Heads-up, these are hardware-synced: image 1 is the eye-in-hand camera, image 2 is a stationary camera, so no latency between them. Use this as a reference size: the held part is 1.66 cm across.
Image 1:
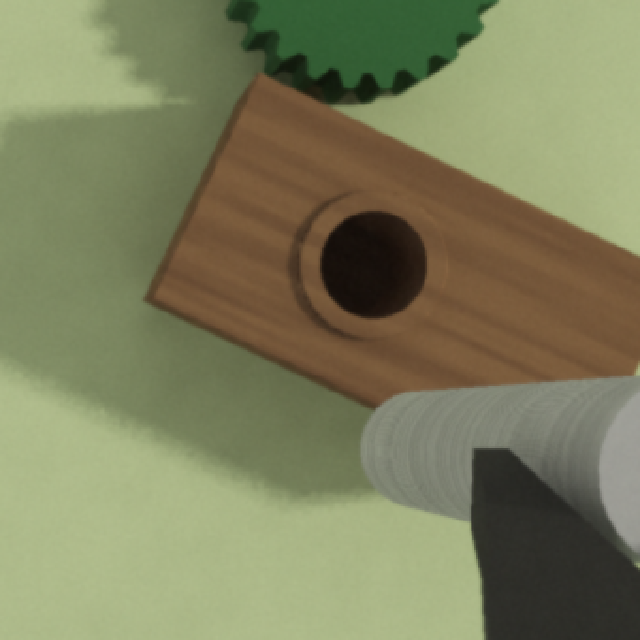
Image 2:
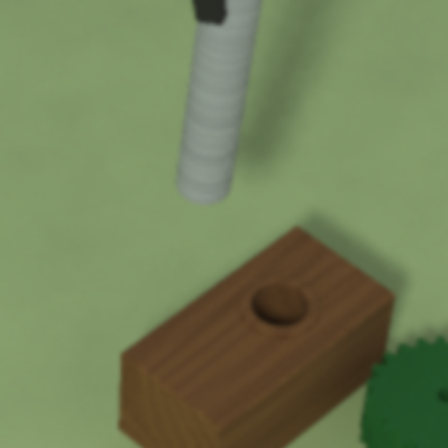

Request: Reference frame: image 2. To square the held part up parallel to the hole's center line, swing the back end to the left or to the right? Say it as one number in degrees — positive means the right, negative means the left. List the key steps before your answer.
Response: Tip at (203, 183)
50 mm back along its center line: (222, 59)
If it were straight, that would be at (213, 53)
The difference has a component of 9.6 px to the right
At about 3.62 px/mm, that's 9.6 / 3.62 = 2.7 mm
Its back end leans asin(2.7 / 50) = 3° that way, so its tip points to the left
So: -3
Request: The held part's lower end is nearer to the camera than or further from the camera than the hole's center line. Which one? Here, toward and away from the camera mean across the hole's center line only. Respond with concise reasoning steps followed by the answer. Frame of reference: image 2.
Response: Tip at (203, 183), hole at (279, 304)
Gap along the axis ≈ 41.1 mm
Pushed straight in, it lands at (196, 279)
Its miss has a component of 17.4 px further from the camera
Scale that way ≈ 2.37 px/mm
Offset = 17.4 / 2.37 = 7.3 mm
So: Further
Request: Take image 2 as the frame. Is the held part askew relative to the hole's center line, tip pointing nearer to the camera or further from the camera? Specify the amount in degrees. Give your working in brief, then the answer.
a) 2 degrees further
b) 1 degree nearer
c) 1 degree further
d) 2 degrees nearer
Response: If it were straight, the held part would be seen about 46° from end-on
It's seen about 44° from end-on
Its back end leans 46 - 44 = 2° nearer to the camera, so its tip points further from the camera
So: a
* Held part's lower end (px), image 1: (418, 449)
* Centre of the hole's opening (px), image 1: (373, 264)
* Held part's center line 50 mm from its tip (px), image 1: (521, 458)
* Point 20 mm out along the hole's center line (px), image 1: (396, 260)
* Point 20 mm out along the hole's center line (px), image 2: (285, 259)
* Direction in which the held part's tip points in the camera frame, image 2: [-0.06, 0.59, 0.80]
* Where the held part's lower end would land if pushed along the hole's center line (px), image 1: (368, 429)
